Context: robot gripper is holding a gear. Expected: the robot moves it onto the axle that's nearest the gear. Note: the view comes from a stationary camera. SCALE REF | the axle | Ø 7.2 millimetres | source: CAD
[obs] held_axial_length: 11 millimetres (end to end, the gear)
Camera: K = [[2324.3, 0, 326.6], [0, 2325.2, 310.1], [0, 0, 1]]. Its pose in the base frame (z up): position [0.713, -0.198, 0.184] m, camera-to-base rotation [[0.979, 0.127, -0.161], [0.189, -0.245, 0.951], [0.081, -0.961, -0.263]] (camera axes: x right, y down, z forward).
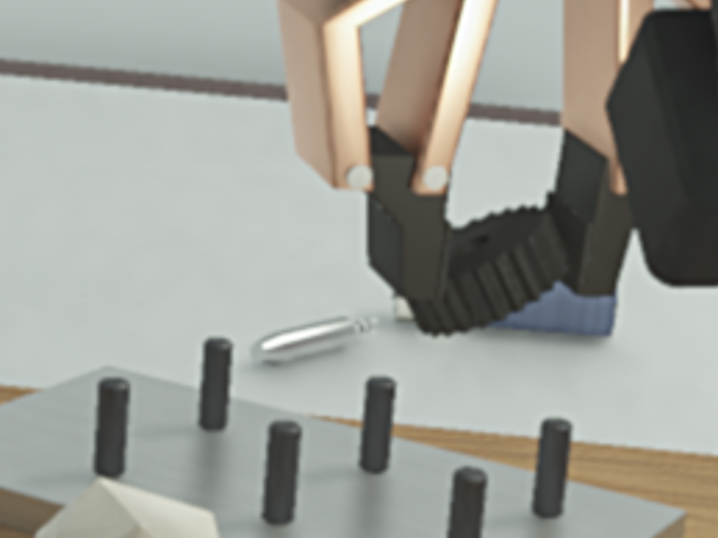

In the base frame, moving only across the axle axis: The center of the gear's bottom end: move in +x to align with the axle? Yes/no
no
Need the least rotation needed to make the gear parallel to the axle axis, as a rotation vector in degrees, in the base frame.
[-9, 29, 0]
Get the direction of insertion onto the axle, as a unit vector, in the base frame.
[0.00, 0.00, -1.00]
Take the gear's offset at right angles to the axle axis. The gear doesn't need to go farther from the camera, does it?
Yes, it does.
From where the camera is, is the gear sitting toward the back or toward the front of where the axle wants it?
front
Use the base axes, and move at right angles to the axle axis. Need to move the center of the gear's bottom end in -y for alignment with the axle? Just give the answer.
no
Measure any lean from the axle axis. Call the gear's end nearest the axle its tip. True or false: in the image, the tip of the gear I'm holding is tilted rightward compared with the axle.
True
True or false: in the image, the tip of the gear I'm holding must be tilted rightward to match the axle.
False
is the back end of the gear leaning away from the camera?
no
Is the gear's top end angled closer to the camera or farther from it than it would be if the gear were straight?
It's angled closer to the camera.
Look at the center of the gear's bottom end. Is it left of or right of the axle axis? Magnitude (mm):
right, 1 mm
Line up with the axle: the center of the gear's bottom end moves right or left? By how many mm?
left, 1 mm
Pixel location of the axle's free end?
(470, 471)
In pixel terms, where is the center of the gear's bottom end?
(494, 294)
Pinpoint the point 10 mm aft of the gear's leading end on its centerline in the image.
(473, 250)
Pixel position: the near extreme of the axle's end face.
(470, 475)
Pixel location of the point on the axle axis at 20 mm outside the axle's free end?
(480, 376)
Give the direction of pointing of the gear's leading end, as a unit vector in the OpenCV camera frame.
[0.42, 0.86, 0.29]
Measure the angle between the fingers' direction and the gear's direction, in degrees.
31°
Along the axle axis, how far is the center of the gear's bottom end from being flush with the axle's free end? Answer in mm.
38 mm
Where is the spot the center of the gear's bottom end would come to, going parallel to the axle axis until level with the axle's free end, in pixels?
(475, 476)
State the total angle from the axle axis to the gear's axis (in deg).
30°
